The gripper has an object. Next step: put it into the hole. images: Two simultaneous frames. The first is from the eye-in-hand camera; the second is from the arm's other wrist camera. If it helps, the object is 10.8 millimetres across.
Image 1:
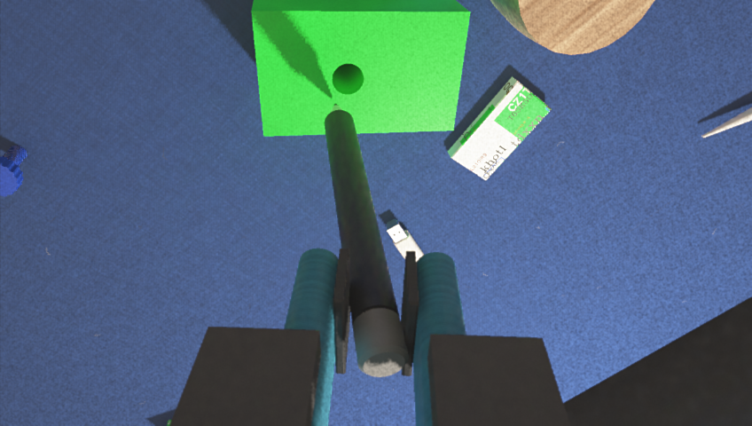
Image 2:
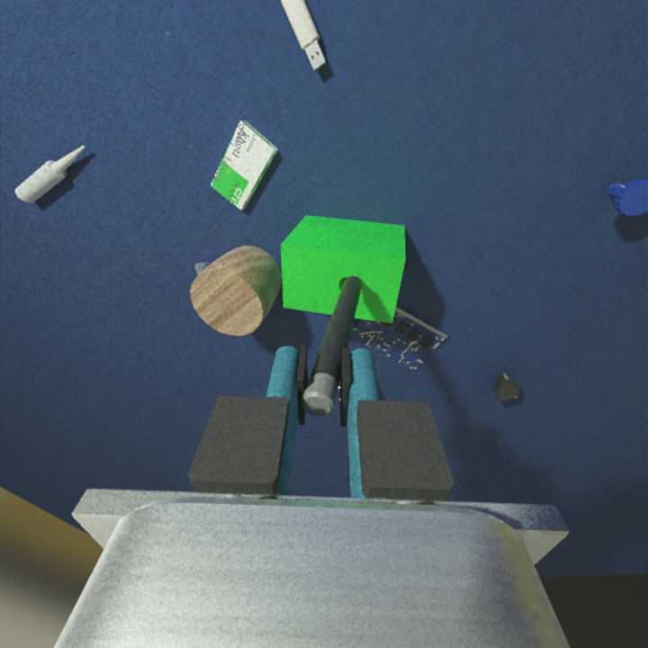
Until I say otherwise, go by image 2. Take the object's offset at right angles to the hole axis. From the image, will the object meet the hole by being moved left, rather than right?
Yes
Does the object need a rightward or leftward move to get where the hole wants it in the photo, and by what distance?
Leftward, 3.4 mm
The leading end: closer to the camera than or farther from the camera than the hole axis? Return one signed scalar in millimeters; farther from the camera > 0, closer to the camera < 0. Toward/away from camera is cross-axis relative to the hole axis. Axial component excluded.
-9.7
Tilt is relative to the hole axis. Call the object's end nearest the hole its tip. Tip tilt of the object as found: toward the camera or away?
As found, the tip is tilted 4° away from the camera.
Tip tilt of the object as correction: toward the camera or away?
As correction, the tip should be tilted 4° toward the camera.
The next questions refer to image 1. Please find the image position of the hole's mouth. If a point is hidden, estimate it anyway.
(347, 79)
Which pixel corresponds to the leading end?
(335, 104)
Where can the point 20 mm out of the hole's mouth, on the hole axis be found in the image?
(354, 100)
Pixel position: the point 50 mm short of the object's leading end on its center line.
(349, 181)
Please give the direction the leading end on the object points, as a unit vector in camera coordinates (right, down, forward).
[-0.15, -0.64, 0.76]
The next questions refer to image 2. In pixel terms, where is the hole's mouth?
(347, 285)
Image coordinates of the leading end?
(355, 275)
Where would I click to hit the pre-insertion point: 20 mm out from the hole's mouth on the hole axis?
(342, 300)
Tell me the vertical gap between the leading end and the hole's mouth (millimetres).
2.1 mm
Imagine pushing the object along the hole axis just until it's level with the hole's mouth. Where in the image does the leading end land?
(356, 273)
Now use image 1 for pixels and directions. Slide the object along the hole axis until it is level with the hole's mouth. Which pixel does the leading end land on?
(335, 102)
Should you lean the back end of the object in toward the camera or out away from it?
toward
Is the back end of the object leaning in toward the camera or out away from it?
away
